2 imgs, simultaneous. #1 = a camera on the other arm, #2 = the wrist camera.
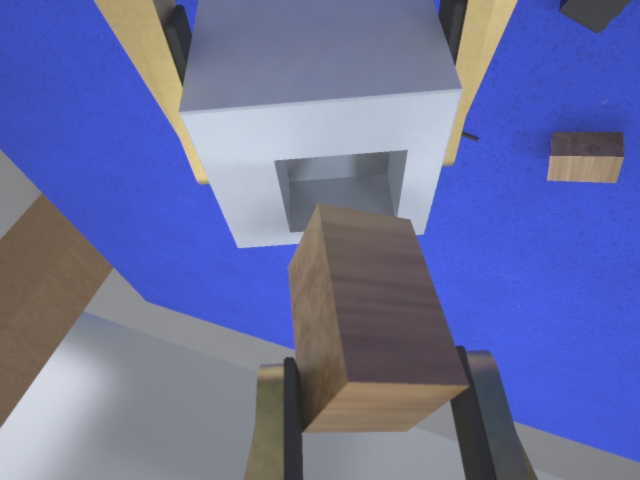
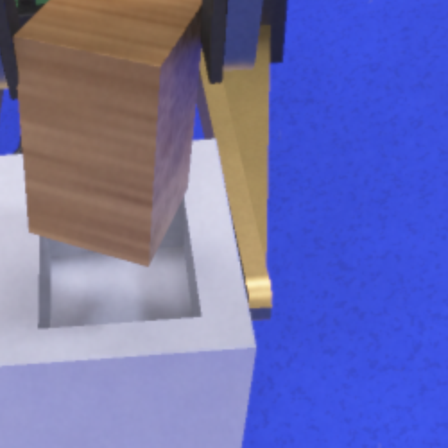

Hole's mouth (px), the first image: [341, 196]
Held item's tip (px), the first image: [346, 244]
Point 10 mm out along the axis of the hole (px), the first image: [345, 235]
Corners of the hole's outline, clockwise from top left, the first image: [273, 160], [408, 149], [396, 224], [289, 232]
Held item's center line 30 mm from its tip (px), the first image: [377, 391]
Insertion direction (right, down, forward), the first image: [-0.05, -0.85, 0.53]
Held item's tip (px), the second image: [111, 210]
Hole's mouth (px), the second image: [115, 256]
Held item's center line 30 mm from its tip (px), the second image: [113, 36]
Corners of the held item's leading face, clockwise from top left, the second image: [79, 160], [188, 188], [148, 267], [28, 233]
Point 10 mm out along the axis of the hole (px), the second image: [111, 218]
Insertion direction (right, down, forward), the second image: [0.07, 0.67, 0.74]
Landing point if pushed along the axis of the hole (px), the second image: [115, 256]
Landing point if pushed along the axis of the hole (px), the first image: [341, 196]

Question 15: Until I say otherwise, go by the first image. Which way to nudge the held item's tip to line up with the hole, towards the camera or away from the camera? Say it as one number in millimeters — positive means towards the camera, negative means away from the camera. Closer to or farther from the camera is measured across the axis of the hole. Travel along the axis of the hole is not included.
-0.1

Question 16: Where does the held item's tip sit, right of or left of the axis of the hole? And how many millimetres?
0.0 mm

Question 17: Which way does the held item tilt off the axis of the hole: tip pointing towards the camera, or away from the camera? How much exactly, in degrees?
Away, 8°

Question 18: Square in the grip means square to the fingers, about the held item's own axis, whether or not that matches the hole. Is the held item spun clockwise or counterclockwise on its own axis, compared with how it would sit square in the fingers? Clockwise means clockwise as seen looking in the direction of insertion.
Clockwise

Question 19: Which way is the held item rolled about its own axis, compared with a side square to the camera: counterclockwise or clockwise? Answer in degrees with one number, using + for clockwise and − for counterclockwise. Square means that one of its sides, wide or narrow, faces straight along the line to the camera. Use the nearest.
30

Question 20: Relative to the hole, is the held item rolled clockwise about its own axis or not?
Yes

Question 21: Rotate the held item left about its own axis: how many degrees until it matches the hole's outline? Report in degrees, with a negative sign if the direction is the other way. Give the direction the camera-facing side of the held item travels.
24

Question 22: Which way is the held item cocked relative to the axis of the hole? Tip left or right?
Left

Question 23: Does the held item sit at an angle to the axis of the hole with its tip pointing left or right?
Left

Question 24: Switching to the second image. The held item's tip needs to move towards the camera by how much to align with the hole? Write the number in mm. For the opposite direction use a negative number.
0.1
